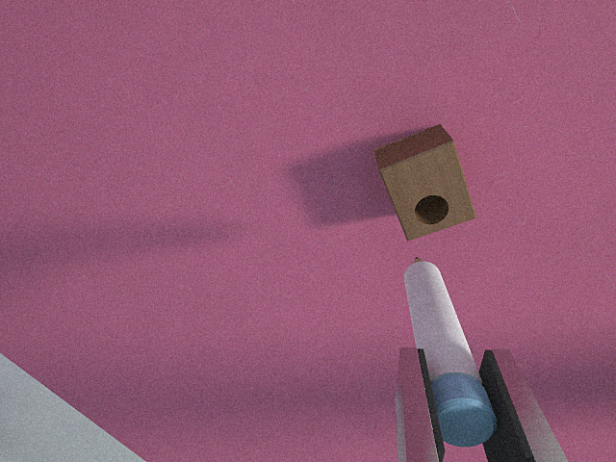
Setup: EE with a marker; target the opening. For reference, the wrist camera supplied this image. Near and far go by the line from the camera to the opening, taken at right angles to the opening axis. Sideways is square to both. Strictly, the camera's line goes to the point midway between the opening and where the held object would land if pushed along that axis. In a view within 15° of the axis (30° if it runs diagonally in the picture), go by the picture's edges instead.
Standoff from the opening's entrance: 26.2 mm
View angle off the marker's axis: 25°

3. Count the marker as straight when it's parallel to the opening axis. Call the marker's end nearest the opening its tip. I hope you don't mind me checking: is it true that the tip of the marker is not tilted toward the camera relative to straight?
Yes
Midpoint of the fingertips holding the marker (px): (447, 375)
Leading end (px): (416, 258)
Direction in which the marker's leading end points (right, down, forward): [0.16, -0.34, 0.93]
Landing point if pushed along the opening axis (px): (408, 230)
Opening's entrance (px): (431, 210)

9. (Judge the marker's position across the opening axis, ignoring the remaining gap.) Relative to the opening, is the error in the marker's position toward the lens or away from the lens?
Away from the lens
